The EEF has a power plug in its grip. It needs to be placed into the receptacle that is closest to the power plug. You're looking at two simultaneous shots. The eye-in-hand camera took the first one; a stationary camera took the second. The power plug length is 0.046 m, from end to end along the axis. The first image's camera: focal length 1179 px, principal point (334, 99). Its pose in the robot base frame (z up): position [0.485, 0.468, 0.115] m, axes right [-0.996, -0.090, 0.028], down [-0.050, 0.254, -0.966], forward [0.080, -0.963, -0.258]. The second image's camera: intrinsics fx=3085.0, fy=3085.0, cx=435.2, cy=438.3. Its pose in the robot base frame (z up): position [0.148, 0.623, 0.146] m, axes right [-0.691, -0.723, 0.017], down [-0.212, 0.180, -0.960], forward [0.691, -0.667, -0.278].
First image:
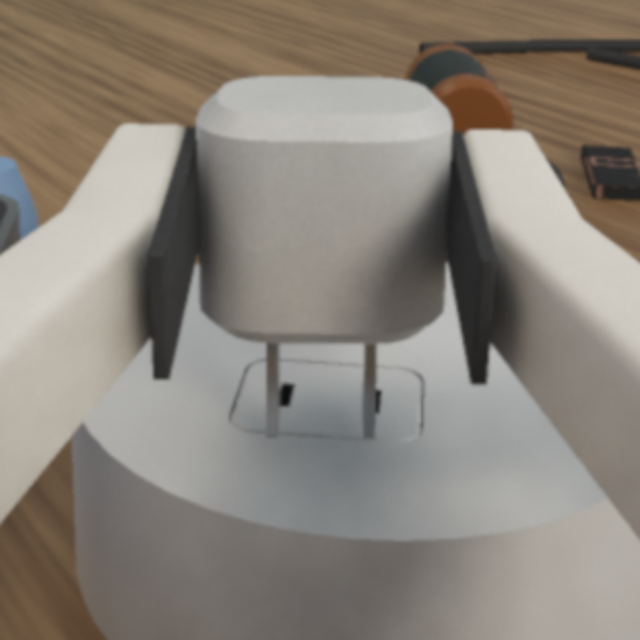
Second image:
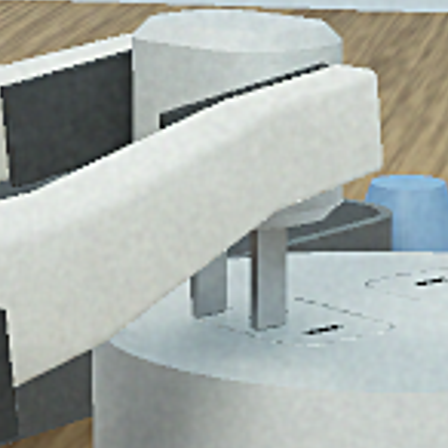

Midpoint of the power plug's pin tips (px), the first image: (320, 427)
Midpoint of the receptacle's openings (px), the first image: (329, 397)
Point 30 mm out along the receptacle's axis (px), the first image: (335, 199)
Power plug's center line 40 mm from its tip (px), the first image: (324, 139)
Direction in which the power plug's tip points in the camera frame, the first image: [-0.01, 0.97, 0.25]
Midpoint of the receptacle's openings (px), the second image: (296, 322)
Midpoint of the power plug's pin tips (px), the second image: (238, 321)
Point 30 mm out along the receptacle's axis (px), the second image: (296, 130)
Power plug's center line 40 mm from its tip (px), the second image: (237, 59)
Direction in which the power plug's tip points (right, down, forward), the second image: [-0.01, 0.96, 0.26]
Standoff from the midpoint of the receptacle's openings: 2 mm
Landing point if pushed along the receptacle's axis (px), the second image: (238, 333)
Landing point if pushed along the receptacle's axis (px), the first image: (320, 440)

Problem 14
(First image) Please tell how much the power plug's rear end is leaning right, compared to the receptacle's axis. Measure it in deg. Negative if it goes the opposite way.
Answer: -1

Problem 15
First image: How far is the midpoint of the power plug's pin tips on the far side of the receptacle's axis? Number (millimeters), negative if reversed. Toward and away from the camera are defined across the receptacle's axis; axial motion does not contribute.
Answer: -11

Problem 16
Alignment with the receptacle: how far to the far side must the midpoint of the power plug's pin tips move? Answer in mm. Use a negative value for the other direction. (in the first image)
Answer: 11

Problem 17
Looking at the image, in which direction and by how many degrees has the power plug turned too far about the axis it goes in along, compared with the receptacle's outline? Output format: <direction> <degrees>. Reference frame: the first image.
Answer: counterclockwise 5

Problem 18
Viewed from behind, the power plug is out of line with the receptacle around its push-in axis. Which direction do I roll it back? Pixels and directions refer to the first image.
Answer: Clockwise

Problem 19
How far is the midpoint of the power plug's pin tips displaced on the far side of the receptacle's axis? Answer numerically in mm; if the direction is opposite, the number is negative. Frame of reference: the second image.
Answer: -7

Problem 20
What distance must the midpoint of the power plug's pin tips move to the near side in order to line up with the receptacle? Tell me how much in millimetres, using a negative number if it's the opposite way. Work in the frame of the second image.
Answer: -7
